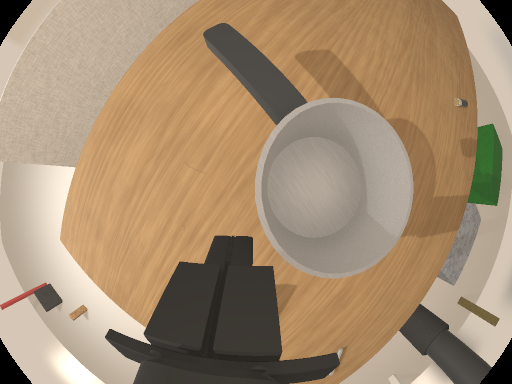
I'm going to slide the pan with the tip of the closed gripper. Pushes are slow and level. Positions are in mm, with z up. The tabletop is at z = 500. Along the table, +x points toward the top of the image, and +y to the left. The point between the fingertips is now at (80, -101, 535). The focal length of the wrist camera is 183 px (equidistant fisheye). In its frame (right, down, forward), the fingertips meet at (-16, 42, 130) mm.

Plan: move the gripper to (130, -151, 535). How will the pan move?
It slides, and turns clockwise by about 15° (seen from above).

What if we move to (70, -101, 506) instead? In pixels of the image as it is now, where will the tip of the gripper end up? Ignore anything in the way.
(238, 248)

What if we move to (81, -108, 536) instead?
(242, 248)

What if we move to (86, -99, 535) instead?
(230, 240)

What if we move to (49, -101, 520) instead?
(237, 275)
